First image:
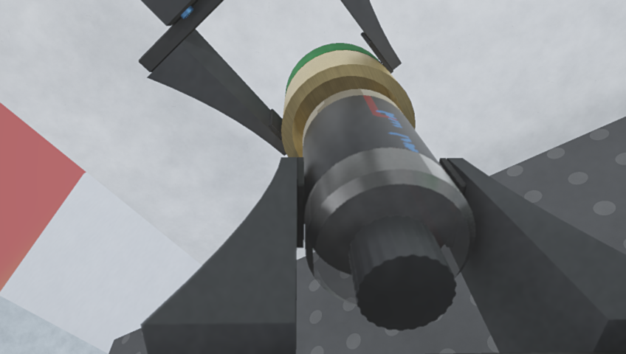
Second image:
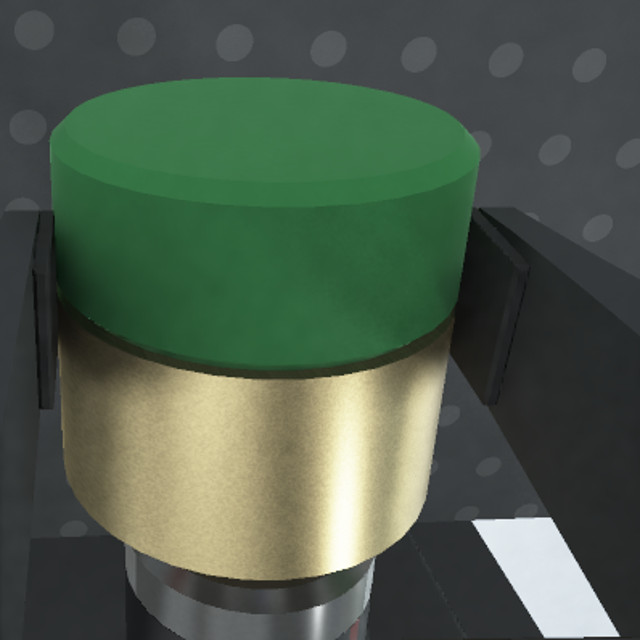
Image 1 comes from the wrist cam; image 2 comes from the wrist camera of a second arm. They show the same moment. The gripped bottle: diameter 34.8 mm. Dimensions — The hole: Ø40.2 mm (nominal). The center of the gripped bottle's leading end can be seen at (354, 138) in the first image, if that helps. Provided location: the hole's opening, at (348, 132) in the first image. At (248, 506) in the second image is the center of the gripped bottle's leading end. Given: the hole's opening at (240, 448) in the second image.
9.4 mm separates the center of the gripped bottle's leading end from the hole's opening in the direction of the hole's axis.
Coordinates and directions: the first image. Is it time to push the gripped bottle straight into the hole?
Yes. It's lined up and straight, so slide it straight in.
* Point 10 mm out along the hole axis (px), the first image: (351, 142)
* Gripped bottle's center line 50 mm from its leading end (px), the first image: (381, 221)
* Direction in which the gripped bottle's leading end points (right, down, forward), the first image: [-0.03, -0.45, 0.89]
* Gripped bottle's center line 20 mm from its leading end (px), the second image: (242, 615)
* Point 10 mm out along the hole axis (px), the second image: (237, 508)
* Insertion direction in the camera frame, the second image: [-0.02, -0.92, -0.40]
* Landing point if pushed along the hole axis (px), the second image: (252, 450)
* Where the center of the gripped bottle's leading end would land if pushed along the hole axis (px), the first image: (351, 128)
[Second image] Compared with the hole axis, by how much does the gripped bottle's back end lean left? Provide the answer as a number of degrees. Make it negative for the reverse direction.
0
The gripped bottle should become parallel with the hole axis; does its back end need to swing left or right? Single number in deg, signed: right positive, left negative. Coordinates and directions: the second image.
0
